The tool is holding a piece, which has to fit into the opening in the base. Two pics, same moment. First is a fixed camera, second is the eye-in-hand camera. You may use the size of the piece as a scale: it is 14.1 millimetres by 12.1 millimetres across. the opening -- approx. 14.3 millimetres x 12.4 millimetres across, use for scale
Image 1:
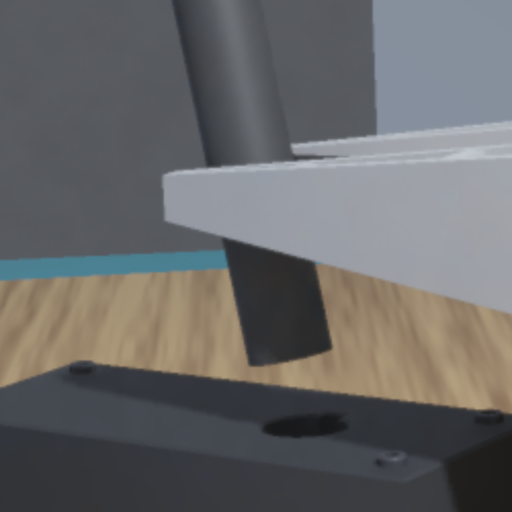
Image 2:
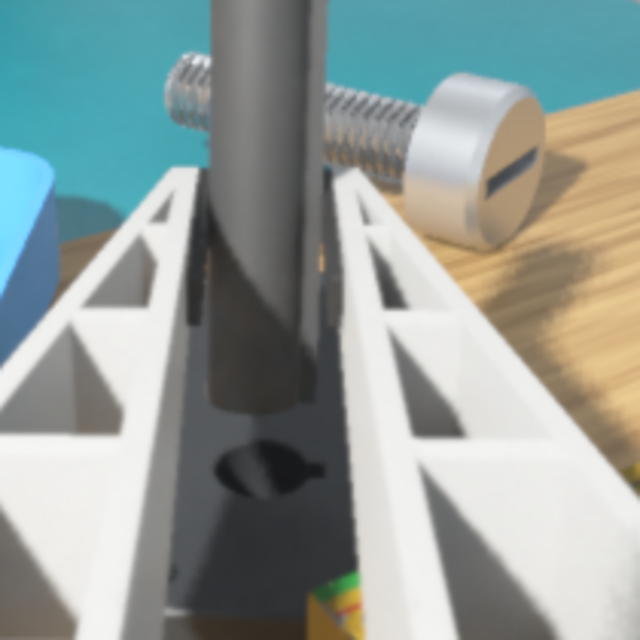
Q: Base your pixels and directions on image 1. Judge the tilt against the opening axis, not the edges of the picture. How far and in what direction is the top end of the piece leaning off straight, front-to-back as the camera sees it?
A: 7° away from the camera
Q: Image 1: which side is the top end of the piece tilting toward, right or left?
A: left
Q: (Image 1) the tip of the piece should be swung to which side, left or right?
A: left
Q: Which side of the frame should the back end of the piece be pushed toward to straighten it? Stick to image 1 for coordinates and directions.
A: Right
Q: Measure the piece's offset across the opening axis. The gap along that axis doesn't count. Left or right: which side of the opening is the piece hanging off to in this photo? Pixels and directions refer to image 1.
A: left
